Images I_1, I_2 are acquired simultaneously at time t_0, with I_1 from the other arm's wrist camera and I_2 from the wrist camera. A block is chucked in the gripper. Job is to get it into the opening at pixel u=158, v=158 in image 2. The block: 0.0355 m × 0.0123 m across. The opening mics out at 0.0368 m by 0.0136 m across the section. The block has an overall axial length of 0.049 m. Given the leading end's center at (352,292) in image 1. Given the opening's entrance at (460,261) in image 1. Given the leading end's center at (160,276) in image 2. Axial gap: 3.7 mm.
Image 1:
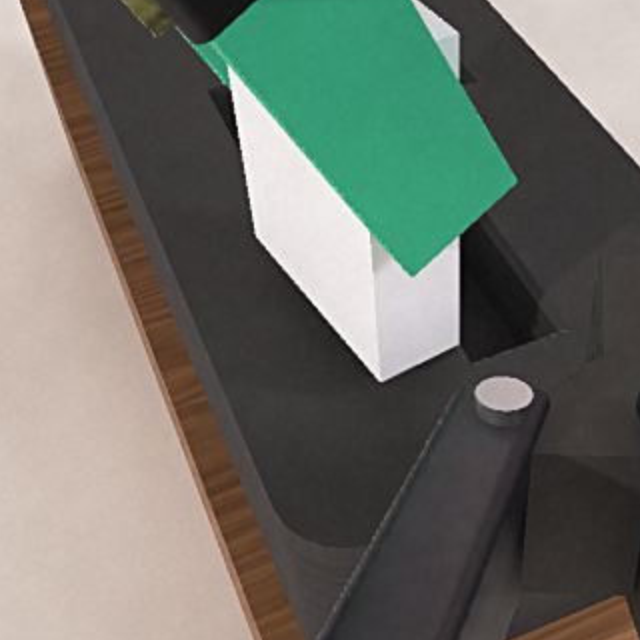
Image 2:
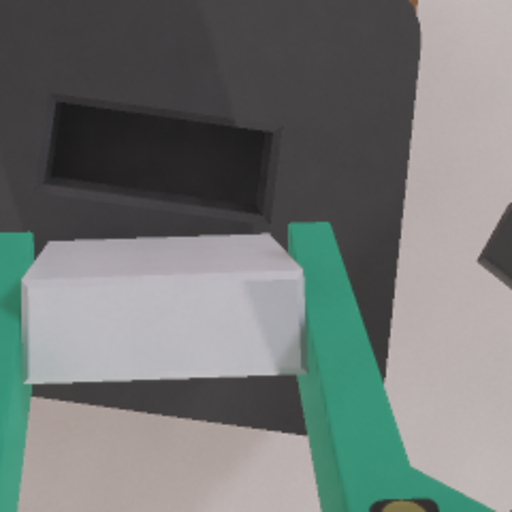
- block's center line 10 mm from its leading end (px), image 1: (347,238)
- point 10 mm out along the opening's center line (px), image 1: (458,209)
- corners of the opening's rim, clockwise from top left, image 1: (373,203), (452,179), (558,325), (471,357)
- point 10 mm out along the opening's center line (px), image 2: (159,163)
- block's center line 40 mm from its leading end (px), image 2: (163,316)
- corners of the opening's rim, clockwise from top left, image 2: (55,101), (273,132), (263,216), (43,184)
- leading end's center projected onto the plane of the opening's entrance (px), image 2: (160,273)
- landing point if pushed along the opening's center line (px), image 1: (355,311)
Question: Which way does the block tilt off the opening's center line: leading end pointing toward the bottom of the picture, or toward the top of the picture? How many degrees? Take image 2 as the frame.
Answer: down, 2°
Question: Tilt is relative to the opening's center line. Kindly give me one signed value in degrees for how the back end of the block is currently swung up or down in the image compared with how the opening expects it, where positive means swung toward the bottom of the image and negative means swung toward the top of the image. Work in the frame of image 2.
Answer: -2°
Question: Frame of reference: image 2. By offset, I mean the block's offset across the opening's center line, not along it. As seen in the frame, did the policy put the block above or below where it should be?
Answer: Below
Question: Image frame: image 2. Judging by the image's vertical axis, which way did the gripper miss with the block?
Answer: Down
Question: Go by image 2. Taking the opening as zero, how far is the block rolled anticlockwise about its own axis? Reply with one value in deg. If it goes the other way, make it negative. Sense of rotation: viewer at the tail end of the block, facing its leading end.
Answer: +10
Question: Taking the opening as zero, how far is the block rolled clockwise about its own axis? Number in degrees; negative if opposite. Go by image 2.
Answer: -10
